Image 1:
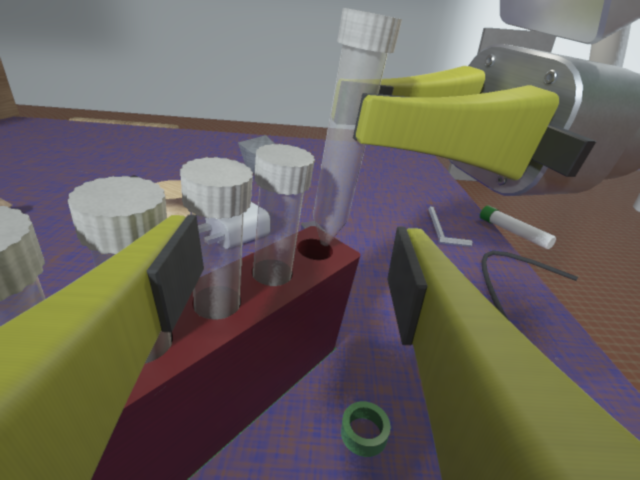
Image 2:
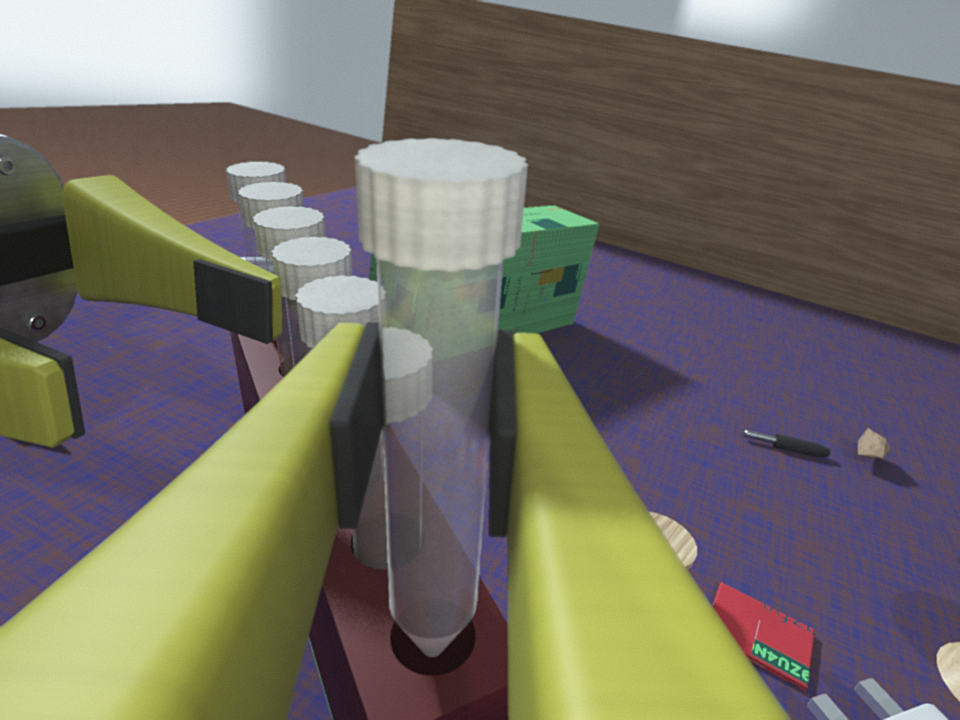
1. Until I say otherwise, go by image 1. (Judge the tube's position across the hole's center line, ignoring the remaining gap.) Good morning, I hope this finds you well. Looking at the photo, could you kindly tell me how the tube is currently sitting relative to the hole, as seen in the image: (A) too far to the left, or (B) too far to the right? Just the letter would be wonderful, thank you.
B
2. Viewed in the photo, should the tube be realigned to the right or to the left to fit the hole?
Left
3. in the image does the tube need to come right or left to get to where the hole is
left
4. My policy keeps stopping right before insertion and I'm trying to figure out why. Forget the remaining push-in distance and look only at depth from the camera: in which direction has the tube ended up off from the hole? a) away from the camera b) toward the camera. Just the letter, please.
a
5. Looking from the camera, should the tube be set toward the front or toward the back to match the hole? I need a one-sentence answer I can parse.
It should be set toward the front.
